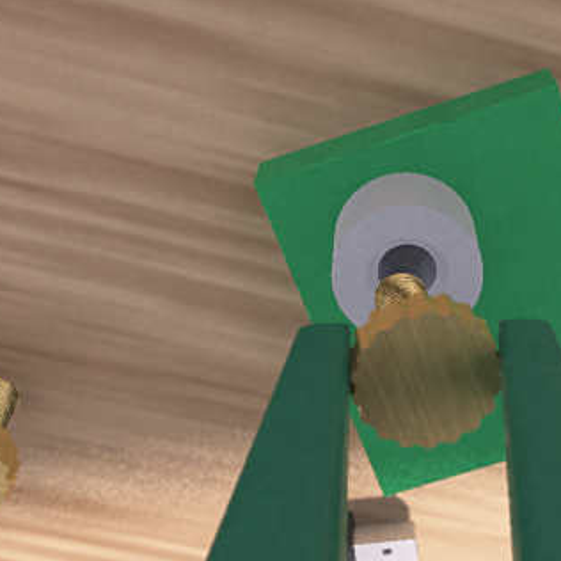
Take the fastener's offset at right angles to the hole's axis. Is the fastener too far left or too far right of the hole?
left
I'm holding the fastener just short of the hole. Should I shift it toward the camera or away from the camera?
I should shift it away from the camera.
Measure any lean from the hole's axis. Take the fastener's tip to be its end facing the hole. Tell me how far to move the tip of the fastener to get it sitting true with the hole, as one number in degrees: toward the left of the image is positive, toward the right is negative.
-7°
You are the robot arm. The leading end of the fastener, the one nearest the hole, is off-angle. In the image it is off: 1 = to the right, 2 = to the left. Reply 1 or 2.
2
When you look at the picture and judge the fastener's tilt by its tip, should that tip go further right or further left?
The tip should go further right.
